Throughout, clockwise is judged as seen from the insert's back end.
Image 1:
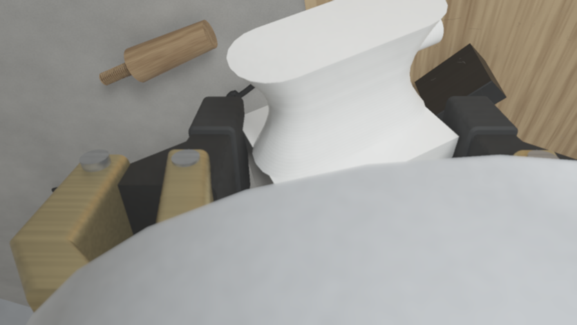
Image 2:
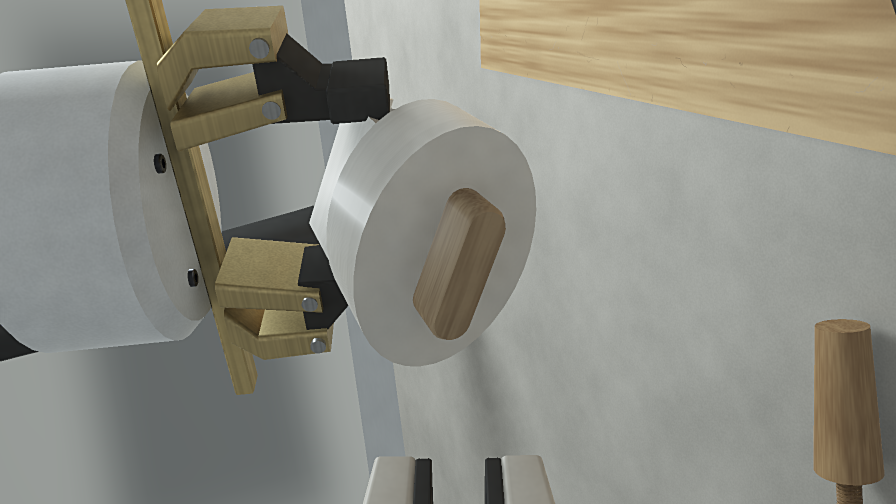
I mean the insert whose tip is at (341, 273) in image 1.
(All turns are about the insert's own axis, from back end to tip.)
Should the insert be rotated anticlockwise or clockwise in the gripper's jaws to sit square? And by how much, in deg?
27° clockwise
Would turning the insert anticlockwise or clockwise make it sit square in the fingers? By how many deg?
27° clockwise
